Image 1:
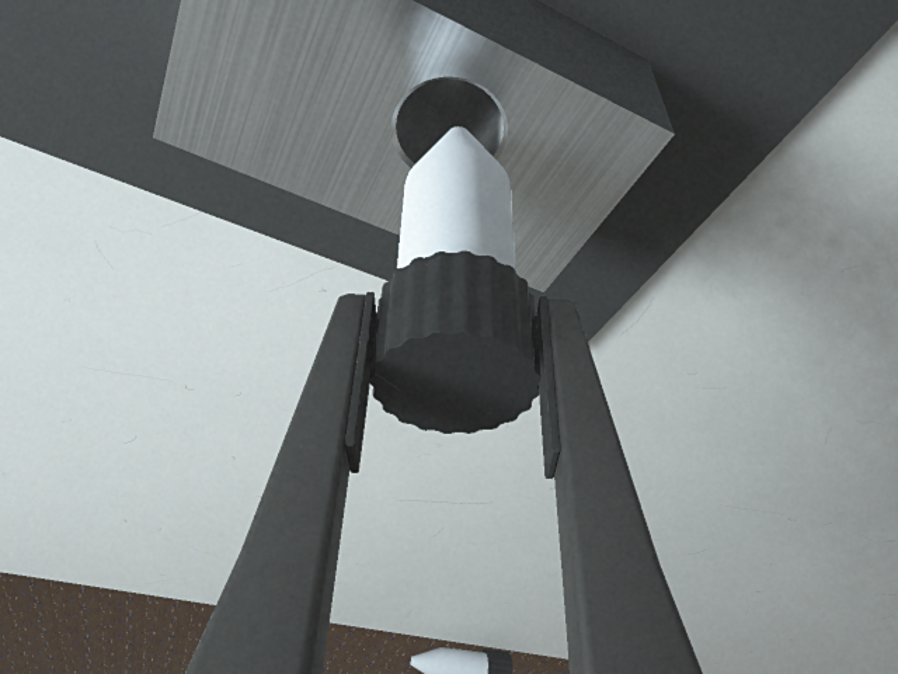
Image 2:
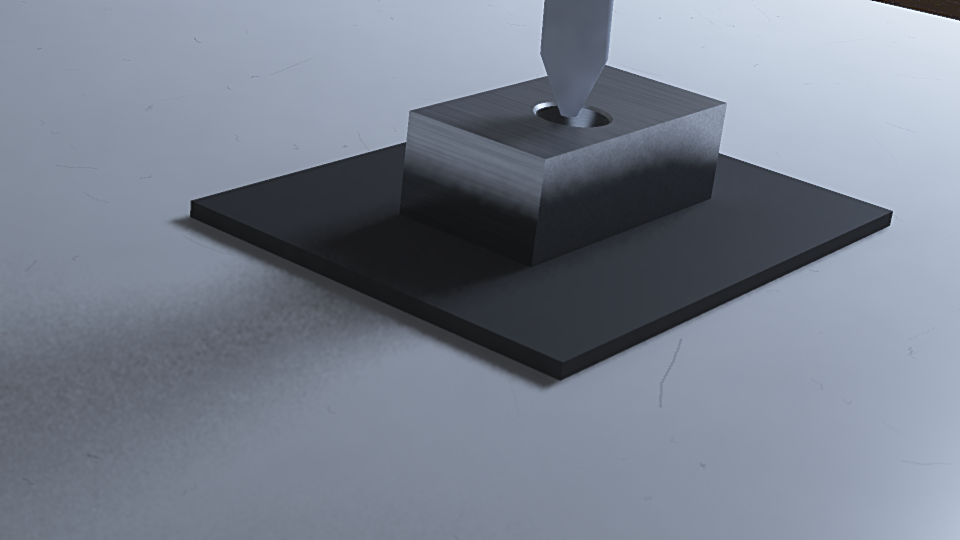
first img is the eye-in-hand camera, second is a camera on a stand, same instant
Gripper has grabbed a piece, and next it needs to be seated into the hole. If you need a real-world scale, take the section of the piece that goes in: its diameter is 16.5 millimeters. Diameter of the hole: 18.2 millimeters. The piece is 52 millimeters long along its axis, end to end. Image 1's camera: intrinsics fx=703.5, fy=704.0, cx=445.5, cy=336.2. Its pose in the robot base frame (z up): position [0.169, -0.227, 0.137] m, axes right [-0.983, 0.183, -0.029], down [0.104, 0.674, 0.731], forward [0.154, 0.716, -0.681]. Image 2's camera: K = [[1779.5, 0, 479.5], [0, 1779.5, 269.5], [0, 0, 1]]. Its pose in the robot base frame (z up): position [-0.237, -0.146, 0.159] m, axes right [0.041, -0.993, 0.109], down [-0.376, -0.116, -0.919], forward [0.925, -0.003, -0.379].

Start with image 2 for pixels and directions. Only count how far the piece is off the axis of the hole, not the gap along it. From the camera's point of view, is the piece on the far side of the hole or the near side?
The near side

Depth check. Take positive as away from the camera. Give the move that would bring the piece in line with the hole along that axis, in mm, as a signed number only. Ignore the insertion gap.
+1.4

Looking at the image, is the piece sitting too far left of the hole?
Yes

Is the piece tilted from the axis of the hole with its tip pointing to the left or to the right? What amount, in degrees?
3° right

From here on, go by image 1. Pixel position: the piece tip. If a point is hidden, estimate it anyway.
x=458, y=137

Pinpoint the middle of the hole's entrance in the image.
x=449, y=132

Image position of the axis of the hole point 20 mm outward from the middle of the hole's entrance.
x=445, y=204

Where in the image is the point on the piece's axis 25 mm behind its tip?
x=457, y=236

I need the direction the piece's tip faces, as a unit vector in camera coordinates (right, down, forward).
[0.02, -0.76, 0.65]

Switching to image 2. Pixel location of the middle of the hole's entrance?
x=573, y=114

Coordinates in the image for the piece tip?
x=568, y=114

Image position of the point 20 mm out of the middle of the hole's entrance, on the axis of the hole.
x=583, y=35

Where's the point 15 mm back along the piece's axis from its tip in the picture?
x=574, y=55

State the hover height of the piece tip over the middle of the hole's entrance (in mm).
0.2

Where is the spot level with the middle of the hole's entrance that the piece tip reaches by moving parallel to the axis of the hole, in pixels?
x=568, y=115

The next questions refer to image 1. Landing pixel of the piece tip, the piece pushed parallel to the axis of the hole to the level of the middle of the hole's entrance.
x=458, y=136

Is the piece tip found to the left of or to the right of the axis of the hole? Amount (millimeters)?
1.5 mm right
